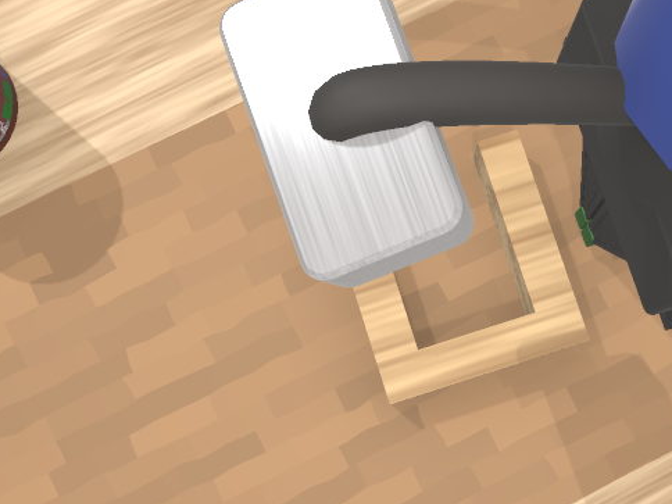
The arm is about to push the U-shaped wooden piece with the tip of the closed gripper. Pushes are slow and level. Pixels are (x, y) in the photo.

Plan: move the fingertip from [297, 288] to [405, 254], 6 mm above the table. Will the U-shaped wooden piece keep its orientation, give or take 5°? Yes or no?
No
